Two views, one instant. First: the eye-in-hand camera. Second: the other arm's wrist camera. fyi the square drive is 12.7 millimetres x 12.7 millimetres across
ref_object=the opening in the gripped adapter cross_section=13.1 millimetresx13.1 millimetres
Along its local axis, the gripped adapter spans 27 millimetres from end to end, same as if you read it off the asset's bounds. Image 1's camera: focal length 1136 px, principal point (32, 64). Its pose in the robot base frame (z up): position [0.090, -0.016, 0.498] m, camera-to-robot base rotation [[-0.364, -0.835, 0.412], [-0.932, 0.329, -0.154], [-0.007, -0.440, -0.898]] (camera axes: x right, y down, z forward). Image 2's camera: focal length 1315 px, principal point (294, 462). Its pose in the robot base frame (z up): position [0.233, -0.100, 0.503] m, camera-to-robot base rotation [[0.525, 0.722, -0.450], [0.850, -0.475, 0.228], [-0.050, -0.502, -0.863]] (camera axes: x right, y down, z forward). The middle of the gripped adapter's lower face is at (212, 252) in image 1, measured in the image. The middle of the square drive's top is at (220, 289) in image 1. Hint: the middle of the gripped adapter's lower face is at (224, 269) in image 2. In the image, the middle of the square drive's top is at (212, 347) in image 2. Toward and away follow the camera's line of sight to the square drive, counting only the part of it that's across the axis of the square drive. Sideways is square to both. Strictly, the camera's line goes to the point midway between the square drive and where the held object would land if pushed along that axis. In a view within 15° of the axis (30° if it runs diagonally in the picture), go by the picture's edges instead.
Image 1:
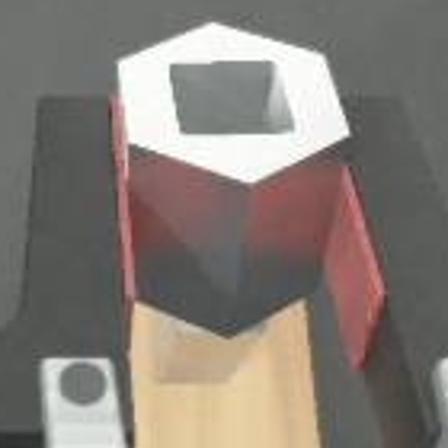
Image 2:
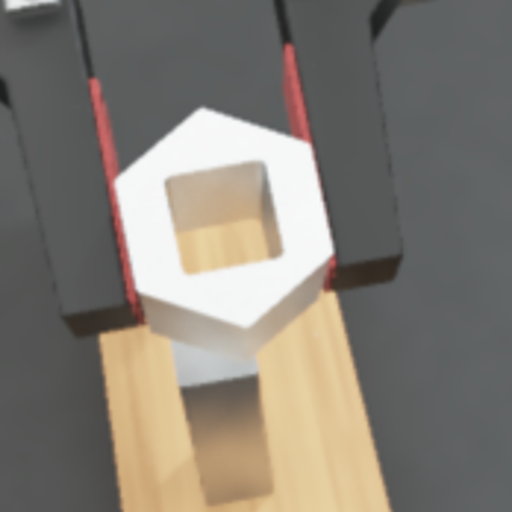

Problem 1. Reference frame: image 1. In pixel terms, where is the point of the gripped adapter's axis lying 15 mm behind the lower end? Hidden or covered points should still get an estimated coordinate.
(221, 169)
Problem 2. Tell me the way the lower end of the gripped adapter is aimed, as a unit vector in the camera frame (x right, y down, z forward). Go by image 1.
[0.02, 0.78, 0.63]
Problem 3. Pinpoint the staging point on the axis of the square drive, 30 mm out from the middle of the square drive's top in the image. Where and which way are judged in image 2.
(190, 220)
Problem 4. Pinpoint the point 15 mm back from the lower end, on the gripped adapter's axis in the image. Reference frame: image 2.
(224, 241)
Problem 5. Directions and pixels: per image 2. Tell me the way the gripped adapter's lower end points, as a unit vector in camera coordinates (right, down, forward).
[-0.05, 0.10, 0.99]
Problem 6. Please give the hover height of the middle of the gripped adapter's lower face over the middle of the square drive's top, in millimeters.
18.3 mm
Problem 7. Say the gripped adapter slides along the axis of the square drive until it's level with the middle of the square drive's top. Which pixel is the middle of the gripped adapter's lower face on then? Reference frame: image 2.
(235, 343)
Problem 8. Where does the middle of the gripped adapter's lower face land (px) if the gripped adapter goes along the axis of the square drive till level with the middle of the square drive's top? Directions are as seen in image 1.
(195, 289)
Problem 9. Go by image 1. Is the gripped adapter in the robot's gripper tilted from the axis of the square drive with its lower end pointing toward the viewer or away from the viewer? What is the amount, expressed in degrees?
Toward, 22°
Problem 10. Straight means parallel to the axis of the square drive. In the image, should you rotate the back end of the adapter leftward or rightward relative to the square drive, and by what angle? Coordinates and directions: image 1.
Rightward, 13°
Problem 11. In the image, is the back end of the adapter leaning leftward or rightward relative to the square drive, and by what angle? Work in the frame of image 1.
Leftward, 13°
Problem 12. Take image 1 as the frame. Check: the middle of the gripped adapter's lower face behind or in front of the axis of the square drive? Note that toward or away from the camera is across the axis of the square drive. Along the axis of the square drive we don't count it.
In front
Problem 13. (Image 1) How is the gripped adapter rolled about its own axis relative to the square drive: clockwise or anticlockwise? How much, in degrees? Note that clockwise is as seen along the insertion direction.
Anticlockwise, 2°
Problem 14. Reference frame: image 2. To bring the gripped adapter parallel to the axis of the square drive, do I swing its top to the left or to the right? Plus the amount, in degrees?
Left, 2°
